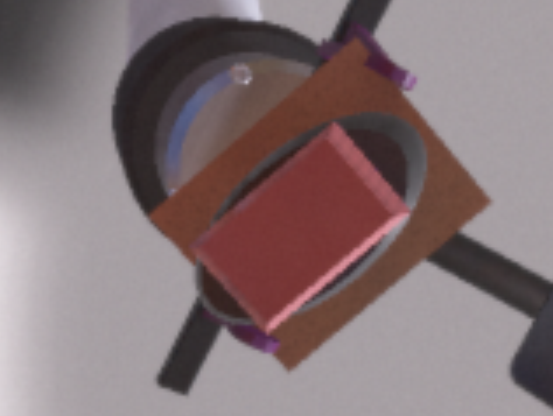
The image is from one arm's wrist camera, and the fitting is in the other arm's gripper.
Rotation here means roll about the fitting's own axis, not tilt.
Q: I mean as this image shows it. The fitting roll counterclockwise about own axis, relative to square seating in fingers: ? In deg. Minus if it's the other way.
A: -22
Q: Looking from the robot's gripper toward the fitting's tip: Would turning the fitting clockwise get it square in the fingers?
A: yes
